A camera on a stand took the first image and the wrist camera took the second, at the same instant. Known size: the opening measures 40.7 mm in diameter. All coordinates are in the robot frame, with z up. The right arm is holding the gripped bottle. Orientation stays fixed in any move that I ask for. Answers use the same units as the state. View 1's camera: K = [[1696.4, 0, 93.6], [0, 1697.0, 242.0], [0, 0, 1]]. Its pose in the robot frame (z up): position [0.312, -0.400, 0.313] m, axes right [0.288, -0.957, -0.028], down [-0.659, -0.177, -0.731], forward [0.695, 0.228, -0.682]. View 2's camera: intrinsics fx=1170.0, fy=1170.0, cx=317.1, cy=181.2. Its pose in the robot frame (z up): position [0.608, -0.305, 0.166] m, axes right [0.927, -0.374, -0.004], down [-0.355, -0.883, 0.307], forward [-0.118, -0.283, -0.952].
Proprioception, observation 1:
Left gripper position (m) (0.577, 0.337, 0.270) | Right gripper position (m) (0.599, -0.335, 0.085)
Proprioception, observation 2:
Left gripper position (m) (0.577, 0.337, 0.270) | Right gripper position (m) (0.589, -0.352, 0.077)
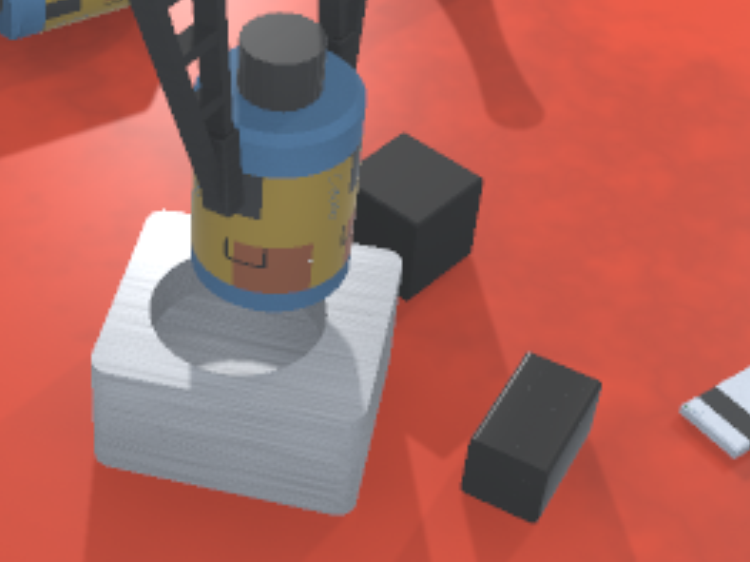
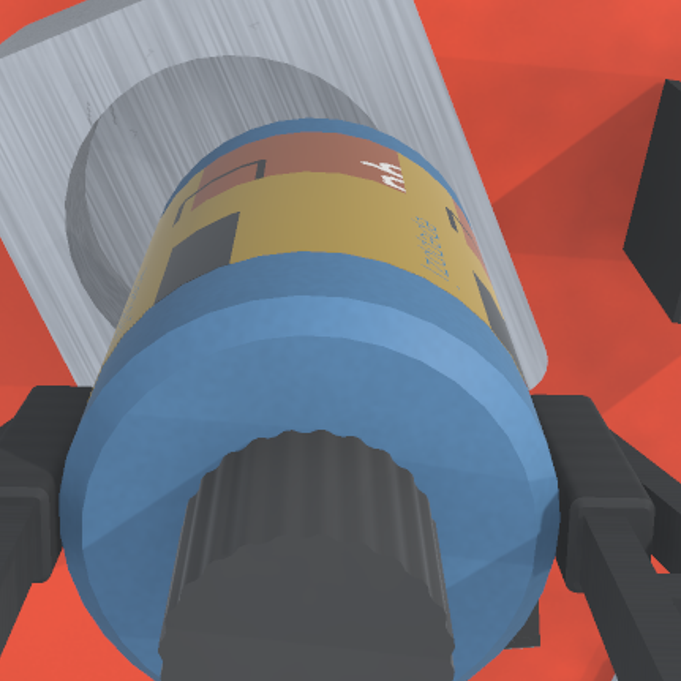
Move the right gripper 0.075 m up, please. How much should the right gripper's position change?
(0.000, 0.000, 0.075)
